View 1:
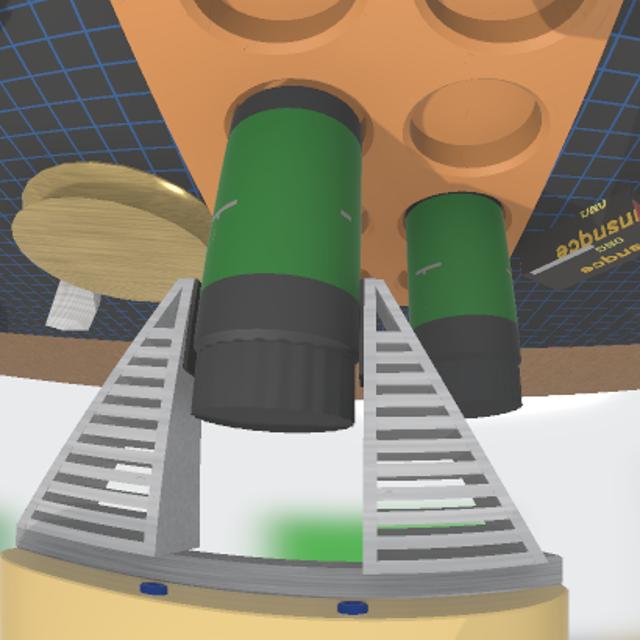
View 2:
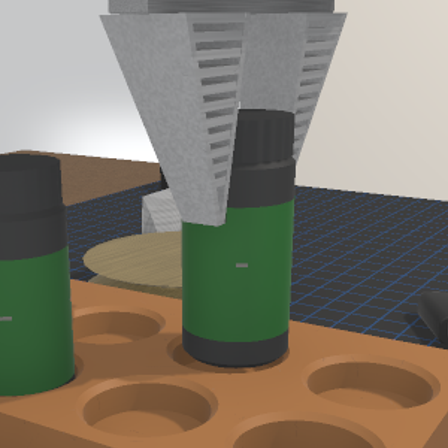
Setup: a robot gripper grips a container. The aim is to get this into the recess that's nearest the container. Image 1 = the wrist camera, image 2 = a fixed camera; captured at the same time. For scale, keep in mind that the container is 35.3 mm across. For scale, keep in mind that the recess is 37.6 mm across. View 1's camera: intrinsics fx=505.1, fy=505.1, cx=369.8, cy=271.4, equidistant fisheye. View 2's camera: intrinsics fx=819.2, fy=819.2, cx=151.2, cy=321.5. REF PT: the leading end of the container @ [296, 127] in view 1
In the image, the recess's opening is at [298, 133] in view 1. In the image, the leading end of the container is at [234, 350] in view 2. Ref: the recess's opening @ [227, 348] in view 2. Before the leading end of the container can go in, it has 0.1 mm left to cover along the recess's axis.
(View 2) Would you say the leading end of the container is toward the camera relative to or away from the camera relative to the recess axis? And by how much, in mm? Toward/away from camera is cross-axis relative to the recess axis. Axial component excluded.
1.2 mm toward
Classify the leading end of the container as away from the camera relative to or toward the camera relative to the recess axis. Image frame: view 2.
Toward
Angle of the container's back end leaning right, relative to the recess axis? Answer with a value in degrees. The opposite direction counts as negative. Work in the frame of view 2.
0.0
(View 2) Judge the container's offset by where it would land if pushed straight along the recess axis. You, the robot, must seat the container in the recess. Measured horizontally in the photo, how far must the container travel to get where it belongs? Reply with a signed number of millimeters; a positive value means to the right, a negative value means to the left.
-2.4 mm
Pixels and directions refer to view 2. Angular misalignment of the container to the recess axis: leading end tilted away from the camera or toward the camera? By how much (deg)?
0.0°
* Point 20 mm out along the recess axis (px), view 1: [292, 192]
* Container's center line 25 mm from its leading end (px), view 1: [288, 203]
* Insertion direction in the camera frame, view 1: [0.00, -0.90, 0.44]
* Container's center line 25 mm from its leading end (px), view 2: [236, 278]
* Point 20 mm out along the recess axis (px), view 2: [228, 292]
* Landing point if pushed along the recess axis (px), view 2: [234, 350]
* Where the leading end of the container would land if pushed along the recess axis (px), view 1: [297, 127]
